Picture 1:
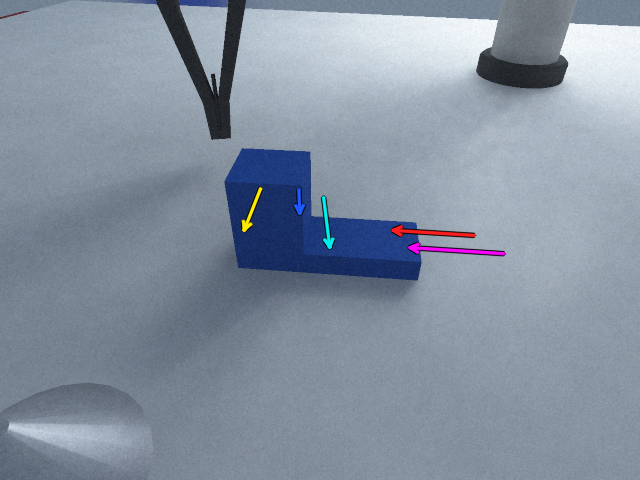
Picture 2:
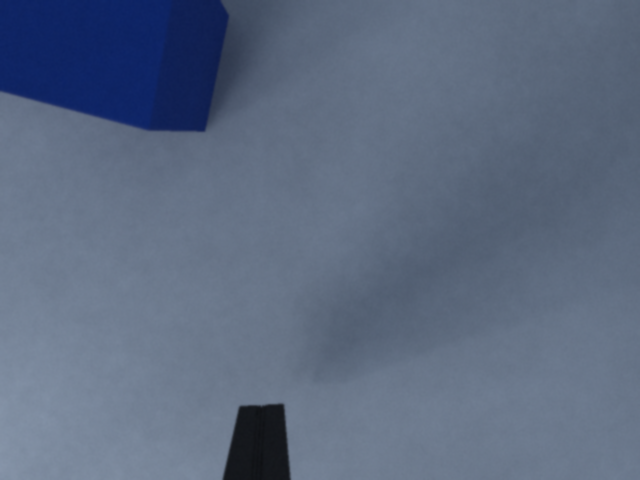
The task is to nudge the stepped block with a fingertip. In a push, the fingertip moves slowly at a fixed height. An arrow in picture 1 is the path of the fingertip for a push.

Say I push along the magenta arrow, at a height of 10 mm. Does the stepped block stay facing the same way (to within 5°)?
Yes
